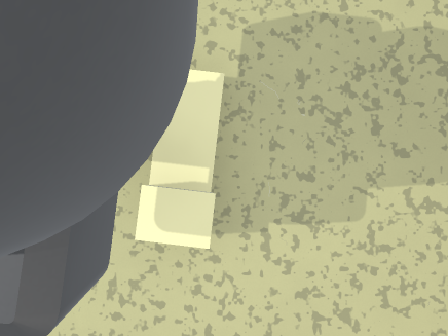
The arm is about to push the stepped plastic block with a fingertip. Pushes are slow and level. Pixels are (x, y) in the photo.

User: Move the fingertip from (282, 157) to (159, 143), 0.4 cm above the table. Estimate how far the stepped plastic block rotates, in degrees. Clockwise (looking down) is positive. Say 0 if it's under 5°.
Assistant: -52

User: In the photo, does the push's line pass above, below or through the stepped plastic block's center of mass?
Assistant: Above it
